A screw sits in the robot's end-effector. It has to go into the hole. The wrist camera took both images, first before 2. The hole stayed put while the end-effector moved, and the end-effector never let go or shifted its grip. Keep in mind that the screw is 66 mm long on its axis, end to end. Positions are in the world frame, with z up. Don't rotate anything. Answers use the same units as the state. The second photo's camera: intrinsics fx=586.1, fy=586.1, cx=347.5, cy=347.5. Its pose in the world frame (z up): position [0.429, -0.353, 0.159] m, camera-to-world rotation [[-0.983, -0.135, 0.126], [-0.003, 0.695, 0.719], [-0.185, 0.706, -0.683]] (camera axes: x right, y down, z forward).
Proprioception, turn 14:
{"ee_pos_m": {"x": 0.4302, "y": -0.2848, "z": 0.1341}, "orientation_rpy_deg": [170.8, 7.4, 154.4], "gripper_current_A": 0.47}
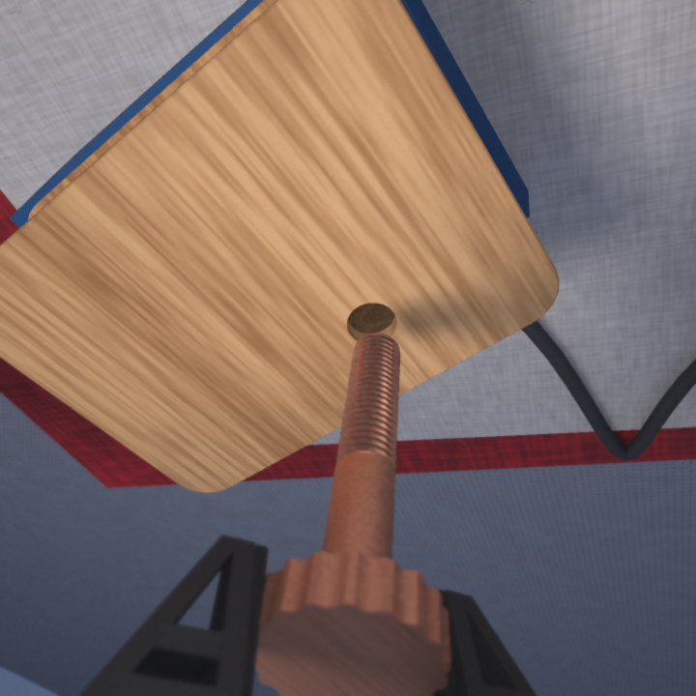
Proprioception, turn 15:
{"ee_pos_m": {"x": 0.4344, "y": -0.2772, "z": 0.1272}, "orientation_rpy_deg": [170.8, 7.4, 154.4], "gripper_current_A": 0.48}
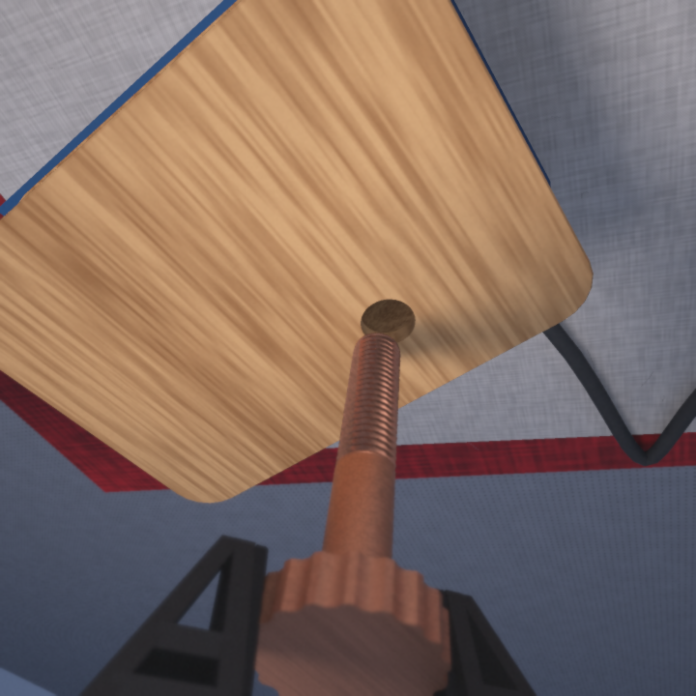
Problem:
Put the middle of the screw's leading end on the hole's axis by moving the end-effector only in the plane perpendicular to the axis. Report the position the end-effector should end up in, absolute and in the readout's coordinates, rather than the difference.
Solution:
{"x": 0.4322, "y": -0.2816, "z": 0.1260}
